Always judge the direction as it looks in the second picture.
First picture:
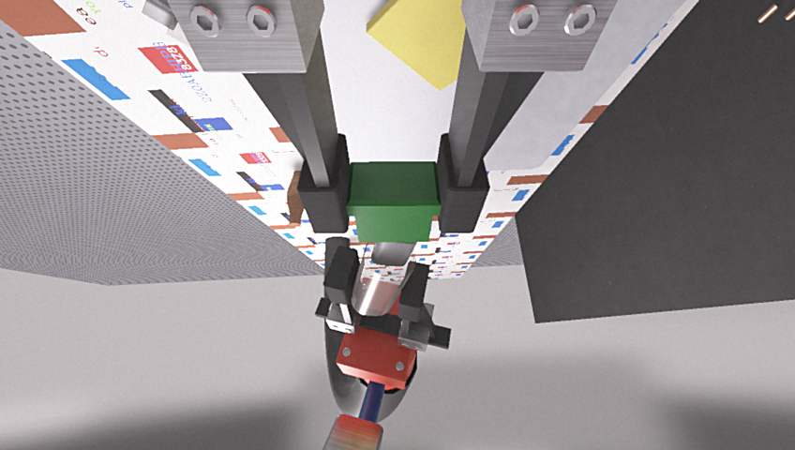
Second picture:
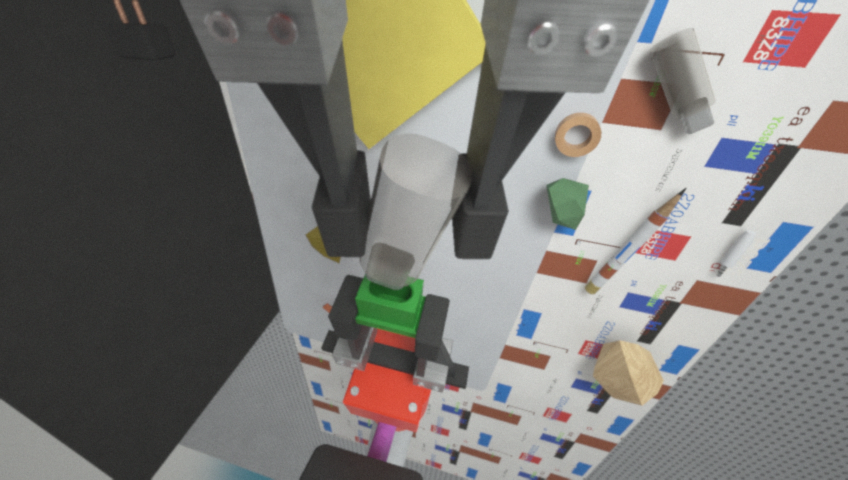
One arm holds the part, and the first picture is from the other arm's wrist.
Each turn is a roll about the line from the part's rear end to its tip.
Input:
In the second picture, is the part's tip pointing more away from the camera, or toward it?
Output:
away

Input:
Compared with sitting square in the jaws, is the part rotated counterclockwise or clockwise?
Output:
clockwise
